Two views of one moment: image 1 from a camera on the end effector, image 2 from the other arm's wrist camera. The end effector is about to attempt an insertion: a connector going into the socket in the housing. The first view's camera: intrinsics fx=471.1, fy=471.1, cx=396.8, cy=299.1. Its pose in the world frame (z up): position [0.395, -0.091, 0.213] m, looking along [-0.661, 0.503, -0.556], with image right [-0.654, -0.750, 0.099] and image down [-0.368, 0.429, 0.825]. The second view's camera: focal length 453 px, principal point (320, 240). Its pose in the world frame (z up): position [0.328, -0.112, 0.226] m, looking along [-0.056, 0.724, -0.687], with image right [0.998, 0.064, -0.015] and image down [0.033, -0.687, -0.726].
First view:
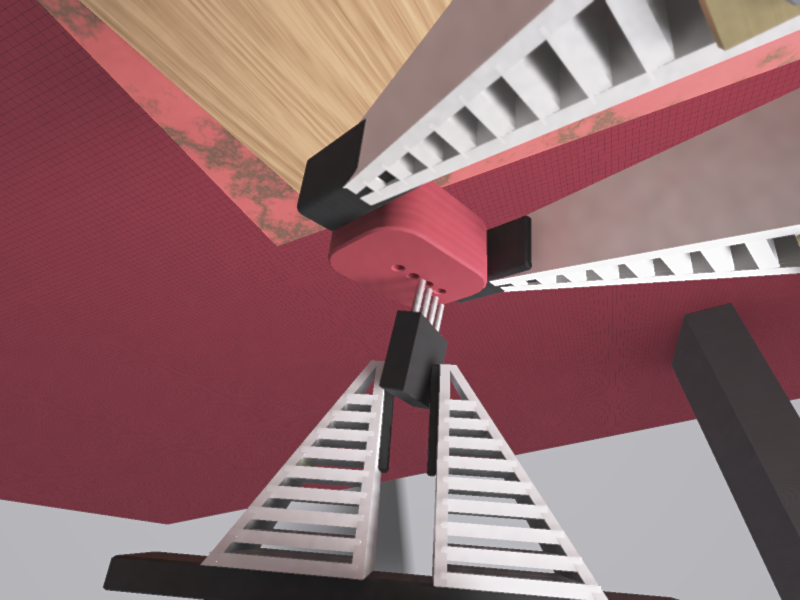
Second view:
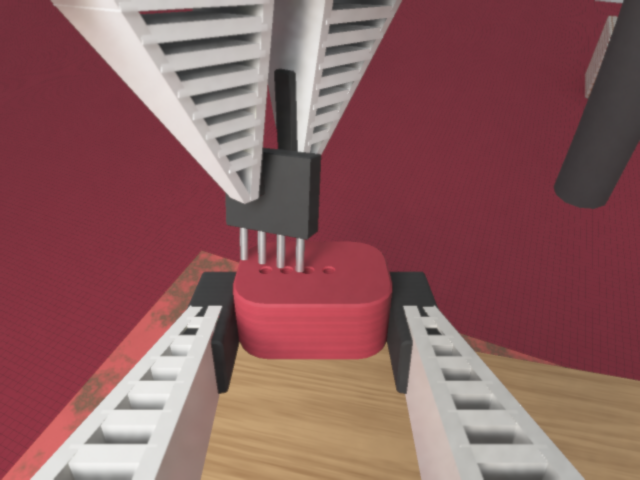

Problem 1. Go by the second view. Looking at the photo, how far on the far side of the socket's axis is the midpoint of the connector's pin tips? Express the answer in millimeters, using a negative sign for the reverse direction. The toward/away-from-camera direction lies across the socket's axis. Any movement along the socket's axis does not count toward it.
2.2

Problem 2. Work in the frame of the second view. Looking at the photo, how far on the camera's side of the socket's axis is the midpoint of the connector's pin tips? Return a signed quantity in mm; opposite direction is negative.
-2.2

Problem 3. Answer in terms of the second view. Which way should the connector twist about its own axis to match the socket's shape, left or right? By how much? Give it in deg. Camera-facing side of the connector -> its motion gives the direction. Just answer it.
23 deg right

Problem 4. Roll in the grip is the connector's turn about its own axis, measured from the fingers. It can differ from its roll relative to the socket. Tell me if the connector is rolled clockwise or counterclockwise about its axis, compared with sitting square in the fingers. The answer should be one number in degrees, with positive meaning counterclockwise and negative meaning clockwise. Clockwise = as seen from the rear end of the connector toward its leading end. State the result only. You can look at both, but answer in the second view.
19

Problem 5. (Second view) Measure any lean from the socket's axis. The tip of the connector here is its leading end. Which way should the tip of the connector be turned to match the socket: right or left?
Right

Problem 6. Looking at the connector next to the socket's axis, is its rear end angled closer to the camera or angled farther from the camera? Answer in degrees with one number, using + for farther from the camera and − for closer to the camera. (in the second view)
10

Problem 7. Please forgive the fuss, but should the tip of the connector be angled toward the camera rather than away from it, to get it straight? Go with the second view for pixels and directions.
No
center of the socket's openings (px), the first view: (420, 280)
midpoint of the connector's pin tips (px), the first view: (431, 293)
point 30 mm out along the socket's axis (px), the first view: (412, 401)
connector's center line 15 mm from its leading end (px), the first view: (419, 349)
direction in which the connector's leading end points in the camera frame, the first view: [0.23, -0.92, 0.33]
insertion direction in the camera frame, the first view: [0.07, -0.90, 0.43]
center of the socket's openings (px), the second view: (297, 270)
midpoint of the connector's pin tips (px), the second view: (271, 264)
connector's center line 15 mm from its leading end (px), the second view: (271, 205)
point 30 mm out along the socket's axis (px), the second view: (293, 150)
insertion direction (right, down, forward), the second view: [0.00, 0.86, 0.51]
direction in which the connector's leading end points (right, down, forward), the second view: [-0.04, 0.94, 0.34]
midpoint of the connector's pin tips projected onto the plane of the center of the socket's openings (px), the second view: (271, 266)
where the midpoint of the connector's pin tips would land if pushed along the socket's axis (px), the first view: (431, 291)
